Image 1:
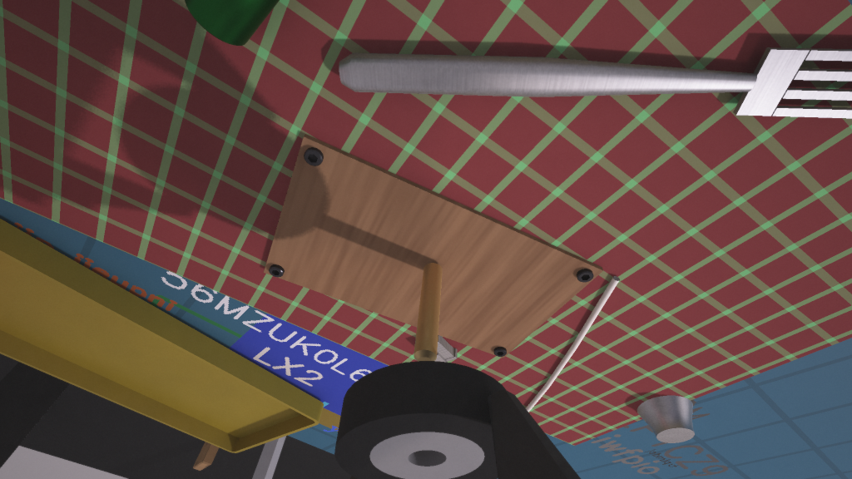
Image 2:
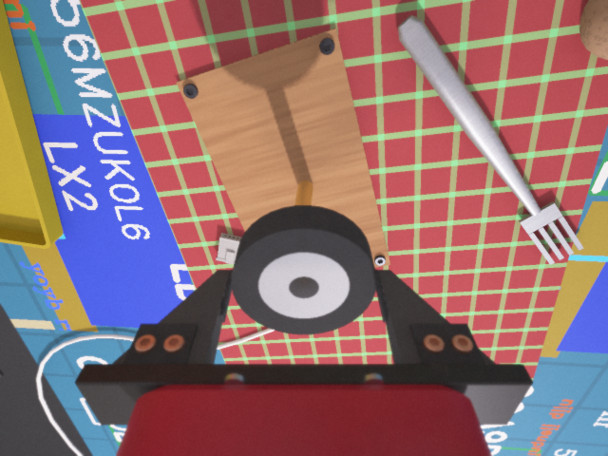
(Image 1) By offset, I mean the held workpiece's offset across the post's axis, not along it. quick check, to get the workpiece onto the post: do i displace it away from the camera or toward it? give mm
away from the camera, 3 mm
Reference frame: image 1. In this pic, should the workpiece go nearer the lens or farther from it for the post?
Farther
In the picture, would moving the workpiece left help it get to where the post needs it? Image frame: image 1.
Yes
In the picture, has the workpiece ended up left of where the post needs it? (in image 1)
No
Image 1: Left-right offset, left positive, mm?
-2 mm
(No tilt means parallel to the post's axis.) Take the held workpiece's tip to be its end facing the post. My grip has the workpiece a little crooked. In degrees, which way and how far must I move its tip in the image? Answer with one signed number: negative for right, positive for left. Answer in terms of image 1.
-4°
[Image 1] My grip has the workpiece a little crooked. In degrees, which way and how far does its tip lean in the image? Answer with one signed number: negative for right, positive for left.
4°
